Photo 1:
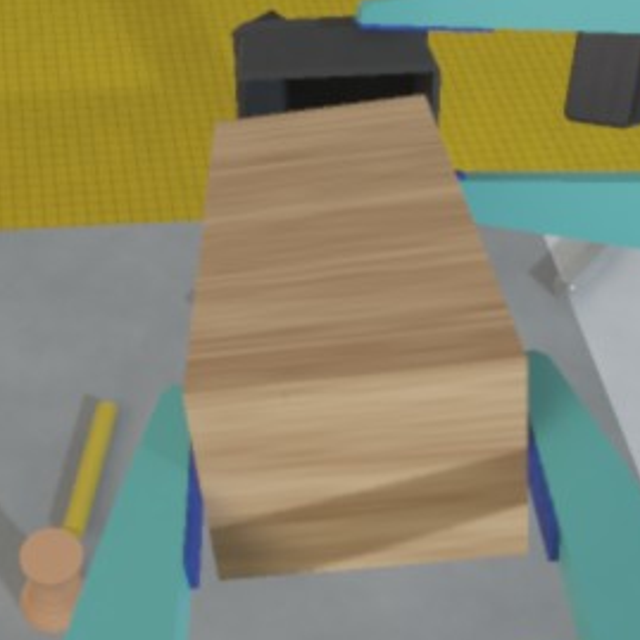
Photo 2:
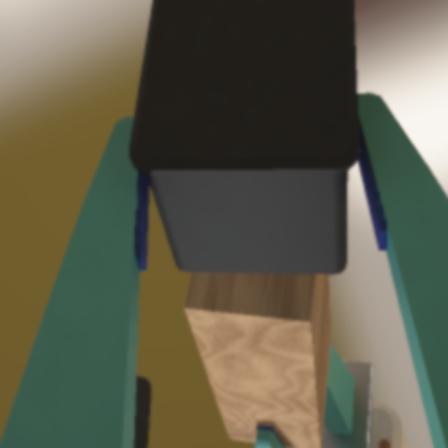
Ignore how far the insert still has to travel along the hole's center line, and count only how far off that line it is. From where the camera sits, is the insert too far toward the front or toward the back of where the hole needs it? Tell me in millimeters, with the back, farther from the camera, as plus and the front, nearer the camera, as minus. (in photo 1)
-3.8 mm
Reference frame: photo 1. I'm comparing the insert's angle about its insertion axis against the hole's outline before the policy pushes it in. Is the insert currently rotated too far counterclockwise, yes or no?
Yes.
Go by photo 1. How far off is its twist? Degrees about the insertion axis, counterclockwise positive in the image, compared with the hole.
+5
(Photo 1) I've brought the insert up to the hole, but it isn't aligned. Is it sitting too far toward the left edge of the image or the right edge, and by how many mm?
The left edge, 3.2 mm
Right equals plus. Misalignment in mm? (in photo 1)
-3.2 mm
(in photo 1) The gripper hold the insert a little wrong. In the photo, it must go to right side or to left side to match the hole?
Right side
